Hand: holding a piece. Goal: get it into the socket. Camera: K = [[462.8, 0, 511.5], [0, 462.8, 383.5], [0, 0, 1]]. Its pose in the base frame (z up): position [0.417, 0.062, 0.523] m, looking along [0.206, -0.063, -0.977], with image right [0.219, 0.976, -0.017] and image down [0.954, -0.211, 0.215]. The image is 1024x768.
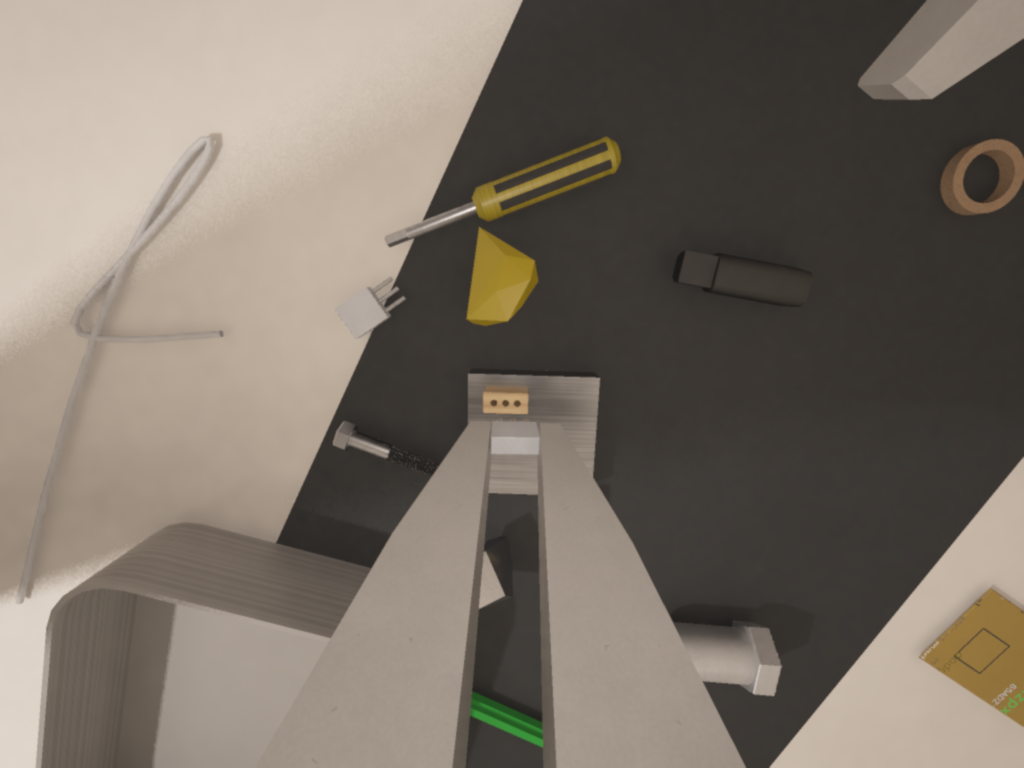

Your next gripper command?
Swing the piece's rear end 2° left, pivoting on its leading end. Move the piece 3.7 mm left and 1.9 mm to the near side. Then slide it straight in.
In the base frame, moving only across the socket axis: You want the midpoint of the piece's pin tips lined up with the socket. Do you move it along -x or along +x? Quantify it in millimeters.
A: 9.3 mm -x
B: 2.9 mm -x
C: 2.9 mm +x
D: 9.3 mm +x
B
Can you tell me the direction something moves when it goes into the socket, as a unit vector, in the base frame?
[0.00, 0.00, -1.00]
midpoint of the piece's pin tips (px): [513, 420]
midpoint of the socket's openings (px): [505, 403]
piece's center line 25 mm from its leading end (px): [514, 441]
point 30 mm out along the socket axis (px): [503, 424]
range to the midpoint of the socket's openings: 20.0 cm
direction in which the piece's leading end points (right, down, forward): [-0.02, -0.21, 0.98]
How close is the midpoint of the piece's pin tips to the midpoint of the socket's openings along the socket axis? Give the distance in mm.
Unclear from nearly end-on: probably 1 to 22 mm. A look from the side would help.
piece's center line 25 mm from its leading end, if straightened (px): [512, 441]
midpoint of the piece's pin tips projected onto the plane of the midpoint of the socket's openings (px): [513, 408]
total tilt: 2°
